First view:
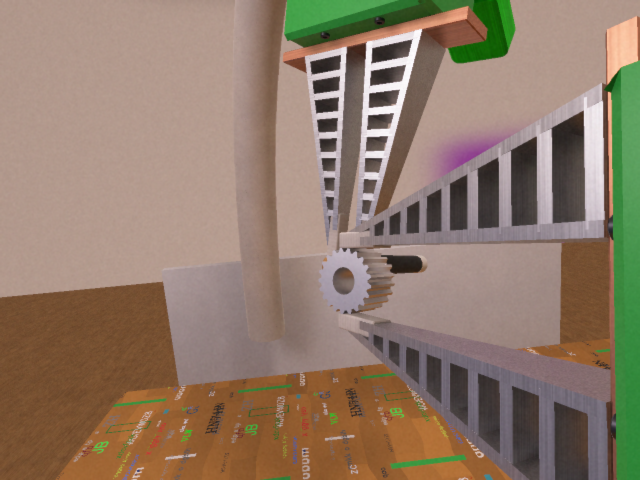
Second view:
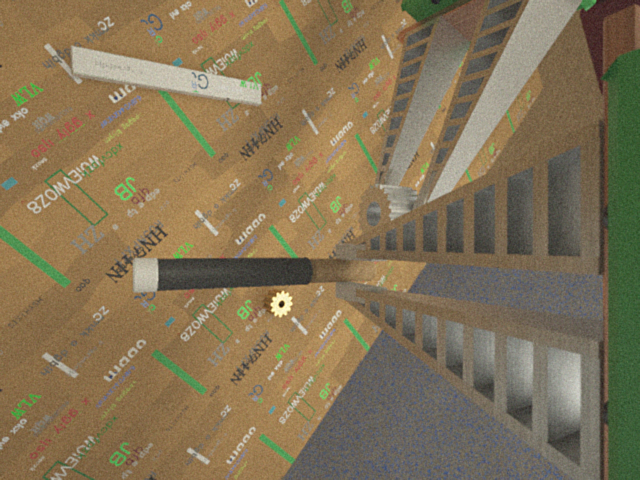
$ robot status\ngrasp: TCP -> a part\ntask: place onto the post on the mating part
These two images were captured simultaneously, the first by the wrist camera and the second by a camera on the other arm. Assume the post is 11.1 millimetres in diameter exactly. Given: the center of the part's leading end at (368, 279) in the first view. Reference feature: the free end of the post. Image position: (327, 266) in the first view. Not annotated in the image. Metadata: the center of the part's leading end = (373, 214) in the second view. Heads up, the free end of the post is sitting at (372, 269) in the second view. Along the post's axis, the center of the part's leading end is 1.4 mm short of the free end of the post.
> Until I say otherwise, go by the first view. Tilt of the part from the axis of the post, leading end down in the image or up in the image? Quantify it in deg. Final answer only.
0°
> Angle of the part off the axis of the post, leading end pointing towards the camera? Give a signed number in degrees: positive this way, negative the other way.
0
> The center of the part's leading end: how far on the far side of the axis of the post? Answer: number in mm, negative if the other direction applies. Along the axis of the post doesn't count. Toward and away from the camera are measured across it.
-26.0
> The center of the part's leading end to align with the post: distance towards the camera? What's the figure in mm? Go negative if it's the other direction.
-26.0
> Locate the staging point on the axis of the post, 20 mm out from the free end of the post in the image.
(301, 266)
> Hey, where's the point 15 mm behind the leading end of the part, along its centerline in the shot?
(349, 280)
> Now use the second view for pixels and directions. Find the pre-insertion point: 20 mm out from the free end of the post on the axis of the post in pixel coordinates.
(405, 268)
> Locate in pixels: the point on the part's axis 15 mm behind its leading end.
(398, 215)
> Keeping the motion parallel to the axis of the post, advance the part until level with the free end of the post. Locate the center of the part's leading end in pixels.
(371, 213)
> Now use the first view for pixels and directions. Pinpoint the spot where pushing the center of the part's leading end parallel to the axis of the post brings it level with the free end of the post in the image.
(369, 279)
